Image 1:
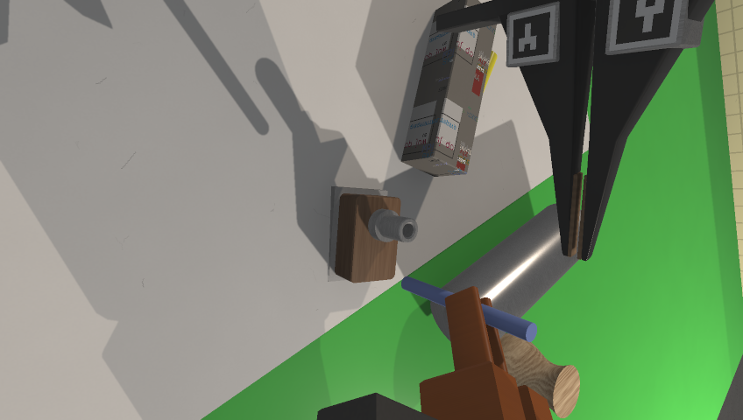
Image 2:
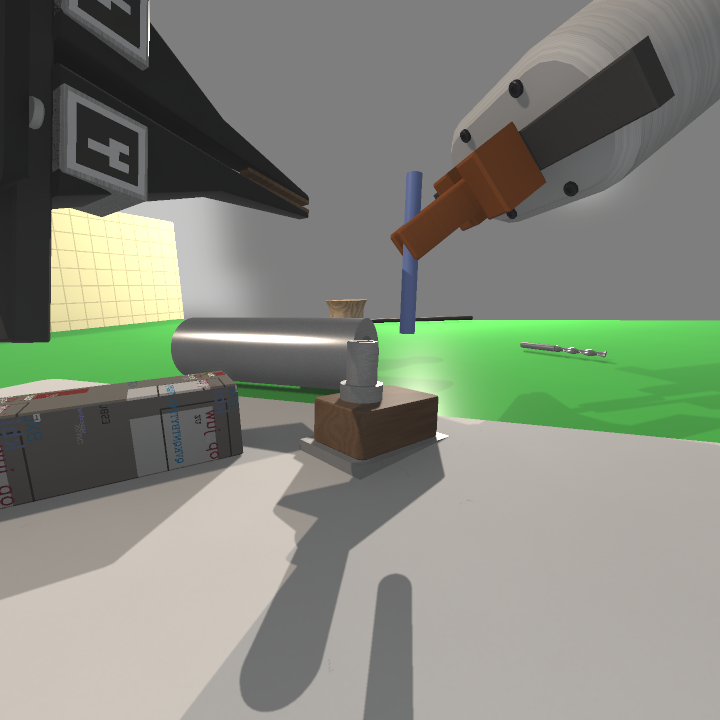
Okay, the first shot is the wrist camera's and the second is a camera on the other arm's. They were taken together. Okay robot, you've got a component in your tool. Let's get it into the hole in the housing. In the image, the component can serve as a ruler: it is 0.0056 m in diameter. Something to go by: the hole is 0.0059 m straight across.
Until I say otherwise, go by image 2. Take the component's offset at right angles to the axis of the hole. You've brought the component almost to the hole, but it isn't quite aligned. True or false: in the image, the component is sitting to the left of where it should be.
False
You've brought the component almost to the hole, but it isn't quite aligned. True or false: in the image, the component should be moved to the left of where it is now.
True
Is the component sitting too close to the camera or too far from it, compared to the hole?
Too far
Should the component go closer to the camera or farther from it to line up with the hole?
Closer
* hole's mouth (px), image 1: [409, 230]
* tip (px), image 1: [406, 282]
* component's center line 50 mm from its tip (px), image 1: [512, 324]
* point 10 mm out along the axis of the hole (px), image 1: [425, 234]
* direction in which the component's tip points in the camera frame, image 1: [-0.57, -0.10, 0.82]
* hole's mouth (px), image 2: [363, 341]
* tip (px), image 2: [407, 333]
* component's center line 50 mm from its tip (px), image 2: [413, 192]
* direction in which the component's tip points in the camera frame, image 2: [-0.03, 0.99, 0.13]
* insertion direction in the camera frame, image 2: [-0.03, 0.99, 0.13]
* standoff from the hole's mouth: 2 mm
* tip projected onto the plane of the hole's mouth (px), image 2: [406, 339]
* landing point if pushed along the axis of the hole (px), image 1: [403, 281]
